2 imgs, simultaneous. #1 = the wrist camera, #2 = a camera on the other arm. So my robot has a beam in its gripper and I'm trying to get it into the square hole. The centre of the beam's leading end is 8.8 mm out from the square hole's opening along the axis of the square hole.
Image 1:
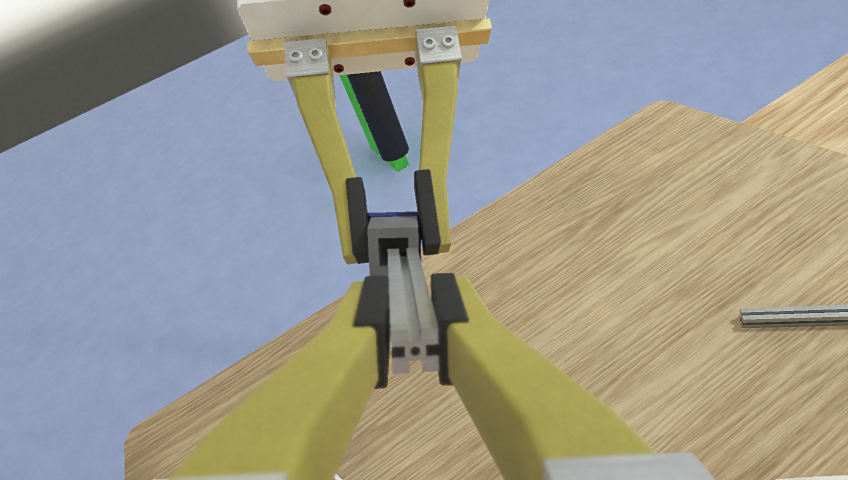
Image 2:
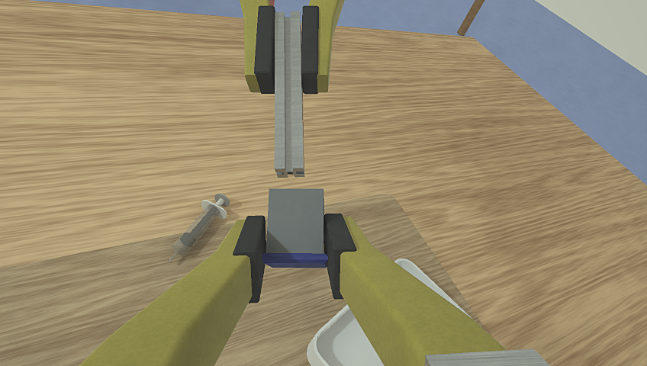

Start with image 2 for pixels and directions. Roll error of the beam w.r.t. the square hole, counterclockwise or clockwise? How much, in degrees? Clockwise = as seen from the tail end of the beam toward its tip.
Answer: 0°
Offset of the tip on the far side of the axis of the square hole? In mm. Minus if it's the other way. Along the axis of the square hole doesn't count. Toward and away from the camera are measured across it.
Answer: 1.7
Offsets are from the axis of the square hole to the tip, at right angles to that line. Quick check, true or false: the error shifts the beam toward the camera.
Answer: False
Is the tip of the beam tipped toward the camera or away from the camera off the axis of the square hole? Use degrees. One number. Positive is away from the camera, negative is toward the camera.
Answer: 0
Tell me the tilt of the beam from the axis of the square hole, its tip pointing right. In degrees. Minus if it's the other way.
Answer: 2
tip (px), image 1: (403, 262)
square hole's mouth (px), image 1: (393, 252)
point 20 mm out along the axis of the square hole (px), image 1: (392, 268)
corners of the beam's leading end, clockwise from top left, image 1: (387, 249), (417, 247), (418, 275), (388, 277)
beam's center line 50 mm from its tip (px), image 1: (411, 320)
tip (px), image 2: (290, 173)
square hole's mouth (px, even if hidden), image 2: (298, 195)
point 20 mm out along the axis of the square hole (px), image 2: (299, 142)
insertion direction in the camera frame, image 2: [-0.01, 0.96, -0.29]
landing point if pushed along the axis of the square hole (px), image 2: (289, 196)
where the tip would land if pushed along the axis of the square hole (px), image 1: (403, 255)
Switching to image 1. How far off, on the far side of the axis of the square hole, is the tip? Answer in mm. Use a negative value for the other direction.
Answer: 1.1
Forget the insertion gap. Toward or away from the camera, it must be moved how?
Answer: Toward the camera
